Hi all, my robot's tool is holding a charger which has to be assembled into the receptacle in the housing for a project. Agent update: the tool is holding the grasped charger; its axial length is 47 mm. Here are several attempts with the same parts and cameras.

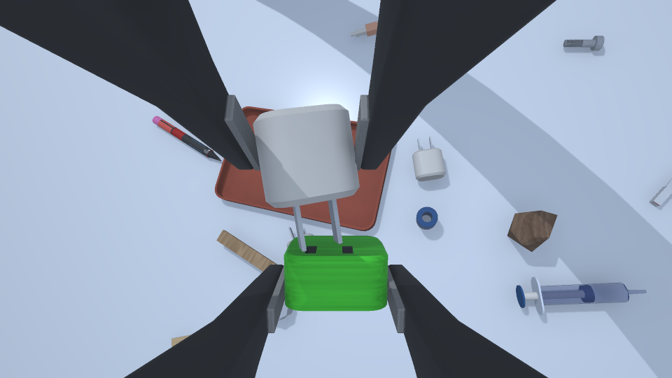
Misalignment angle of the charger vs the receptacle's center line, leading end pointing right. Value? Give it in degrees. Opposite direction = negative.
8
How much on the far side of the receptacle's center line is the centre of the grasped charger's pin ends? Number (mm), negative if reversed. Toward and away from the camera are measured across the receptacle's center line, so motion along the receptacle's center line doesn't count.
0.0
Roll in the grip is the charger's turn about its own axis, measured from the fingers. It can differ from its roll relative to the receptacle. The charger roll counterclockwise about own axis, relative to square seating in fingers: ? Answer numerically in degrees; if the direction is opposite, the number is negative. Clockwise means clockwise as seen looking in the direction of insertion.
15
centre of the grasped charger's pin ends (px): (320, 246)
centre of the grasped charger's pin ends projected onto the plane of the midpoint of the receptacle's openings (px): (320, 249)

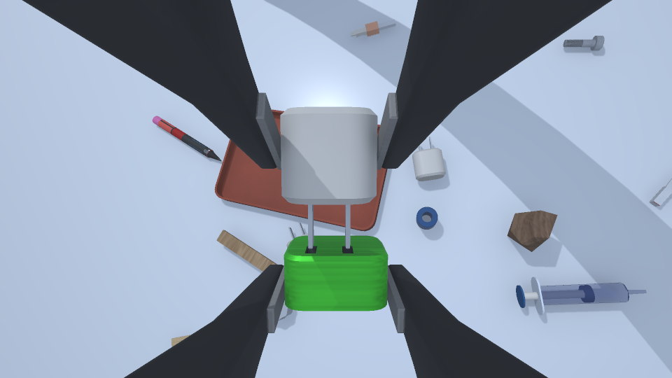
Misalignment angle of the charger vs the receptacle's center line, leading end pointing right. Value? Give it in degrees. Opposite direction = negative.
0
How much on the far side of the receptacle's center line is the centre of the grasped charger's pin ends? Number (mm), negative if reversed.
0.0
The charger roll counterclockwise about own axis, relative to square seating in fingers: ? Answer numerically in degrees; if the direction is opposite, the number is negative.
0
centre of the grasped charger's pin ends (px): (329, 246)
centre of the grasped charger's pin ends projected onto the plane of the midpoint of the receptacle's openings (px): (329, 249)

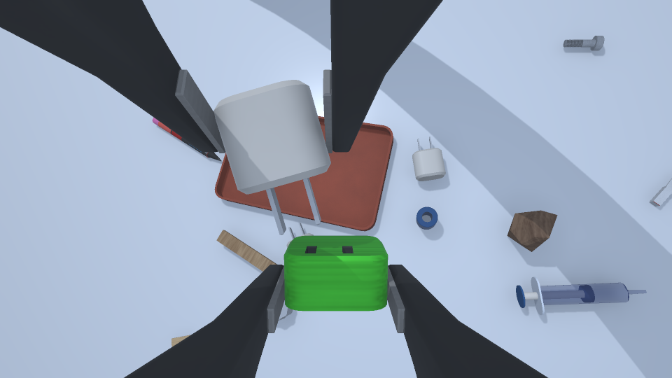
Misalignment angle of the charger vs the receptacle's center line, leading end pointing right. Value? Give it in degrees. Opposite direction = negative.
16
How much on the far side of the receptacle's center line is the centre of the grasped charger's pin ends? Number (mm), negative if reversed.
-0.4
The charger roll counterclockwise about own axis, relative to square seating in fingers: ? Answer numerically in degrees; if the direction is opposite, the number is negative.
0
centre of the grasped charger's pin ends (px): (301, 227)
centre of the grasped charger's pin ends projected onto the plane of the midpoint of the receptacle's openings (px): (301, 250)

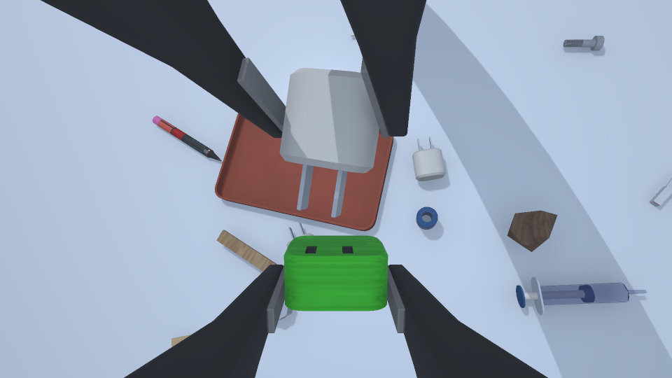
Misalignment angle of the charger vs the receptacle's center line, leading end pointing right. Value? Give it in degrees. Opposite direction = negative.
-9
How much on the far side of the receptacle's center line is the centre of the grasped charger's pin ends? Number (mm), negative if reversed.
1.8
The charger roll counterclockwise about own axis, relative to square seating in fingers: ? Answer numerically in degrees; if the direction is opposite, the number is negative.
0
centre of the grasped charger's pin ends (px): (318, 213)
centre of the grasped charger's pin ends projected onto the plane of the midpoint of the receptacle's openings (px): (318, 248)

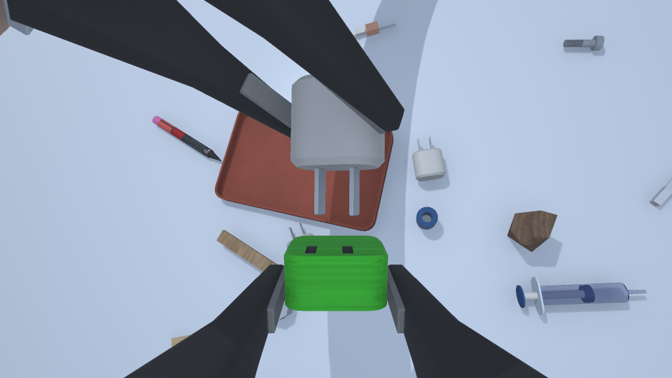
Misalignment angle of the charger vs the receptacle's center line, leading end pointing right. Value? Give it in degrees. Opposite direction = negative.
-1
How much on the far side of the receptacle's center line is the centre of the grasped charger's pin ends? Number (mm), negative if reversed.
-0.2
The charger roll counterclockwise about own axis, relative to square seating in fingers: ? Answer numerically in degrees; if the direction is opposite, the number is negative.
28
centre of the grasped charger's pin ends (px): (336, 215)
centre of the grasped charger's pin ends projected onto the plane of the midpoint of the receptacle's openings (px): (336, 249)
